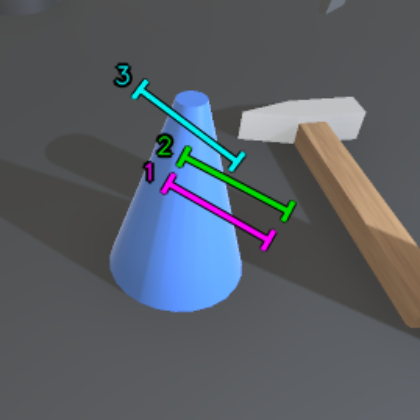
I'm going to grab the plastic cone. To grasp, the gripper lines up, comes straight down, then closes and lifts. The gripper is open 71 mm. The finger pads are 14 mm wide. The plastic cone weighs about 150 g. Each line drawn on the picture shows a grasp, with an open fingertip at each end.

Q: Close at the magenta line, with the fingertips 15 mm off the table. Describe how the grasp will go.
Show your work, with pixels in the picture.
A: Open fingertips: [168, 183] and [268, 240]
Way in: clear.
The fingers overlap it by 13 mm from their tips.
They only catch its edge, so the first finger pushes it aside.
Answer: A finger catches its edge, and pushes it aside.
